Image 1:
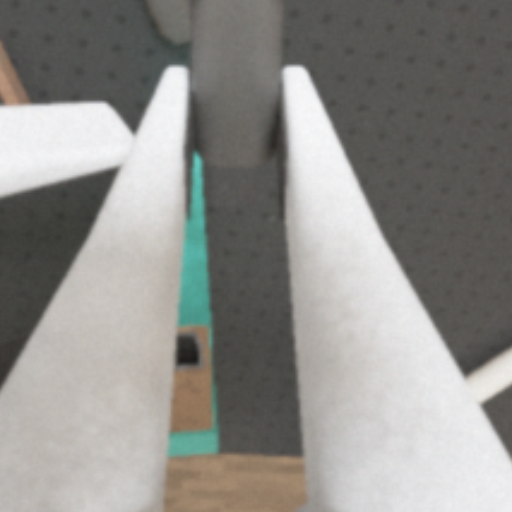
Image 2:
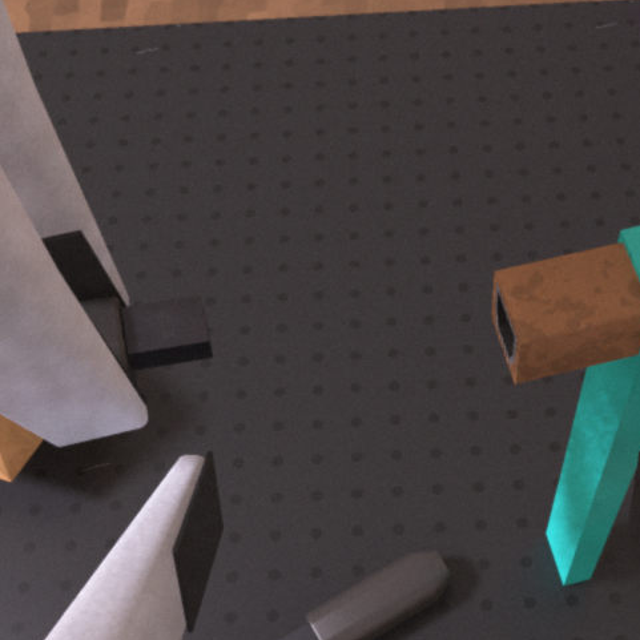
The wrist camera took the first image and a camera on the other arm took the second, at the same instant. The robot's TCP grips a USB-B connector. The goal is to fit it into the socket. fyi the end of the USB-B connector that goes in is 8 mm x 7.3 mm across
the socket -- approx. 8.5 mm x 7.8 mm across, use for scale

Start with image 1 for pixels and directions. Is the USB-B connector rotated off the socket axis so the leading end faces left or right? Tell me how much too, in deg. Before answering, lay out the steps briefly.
Leading end at (234, 192)
30 mm back along its center line: (236, 69)
If it were straight, that would be at (234, 56)
The difference has a component of 0.3 px right
At about 6.07 px/mm, that's 0.3 / 6.07 = 0.0 mm
Its back end leans asin(0.0 / 30) = 0° that way
Answer: 0°
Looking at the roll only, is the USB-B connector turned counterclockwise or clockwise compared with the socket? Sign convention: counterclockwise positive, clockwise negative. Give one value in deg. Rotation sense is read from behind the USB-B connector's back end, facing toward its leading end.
-4
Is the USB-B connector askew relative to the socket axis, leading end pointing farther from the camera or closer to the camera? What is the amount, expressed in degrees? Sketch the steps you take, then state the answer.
Leading end at (234, 192)
30 mm back along its center line: (236, 69)
If it were straight, that would be at (234, 56)
The difference has a component of 11.4 px closer to the camera
At about 3.3 px/mm, that's 11.4 / 3.3 = 3.5 mm
Its back end leans asin(3.5 / 30) = 7° that way, so its leading end points farther from the camera
Answer: Farther, 7°
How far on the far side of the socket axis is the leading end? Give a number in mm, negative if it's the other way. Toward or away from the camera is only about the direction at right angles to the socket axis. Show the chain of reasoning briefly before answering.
Image 1: leading end at (234, 192), socket at (178, 350)
Image 2: leading end at (208, 330), socket at (505, 328)
Let g be the gap along the axis, d the offset away from image 1's camera, and s the offset to the right in image 1
s ≈ 12.1 mm
In image 1 it looks 26.8 mm out along the axis: 0.61 g + 0.79 d - 0.04 s = 26.8
In image 2 it looks 44.1 mm out along the axis: 0.98 g + 0.17 d + 0.1 s = 44.1
Solving: g = 43.6 mm, d = 0.9 mm
Answer: 0.9
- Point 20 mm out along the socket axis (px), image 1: (175, 286)
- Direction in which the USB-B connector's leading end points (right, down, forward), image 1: [-0.01, 0.77, 0.64]
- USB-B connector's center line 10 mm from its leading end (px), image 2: (141, 341)
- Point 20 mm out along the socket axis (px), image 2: (375, 358)
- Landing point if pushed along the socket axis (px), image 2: (483, 268)
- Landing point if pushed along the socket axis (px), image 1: (234, 344)
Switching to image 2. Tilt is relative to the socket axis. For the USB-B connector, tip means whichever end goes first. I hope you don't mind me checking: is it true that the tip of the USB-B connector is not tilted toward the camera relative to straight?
Yes
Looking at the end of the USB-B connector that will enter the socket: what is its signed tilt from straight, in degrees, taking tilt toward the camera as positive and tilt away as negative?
-6°
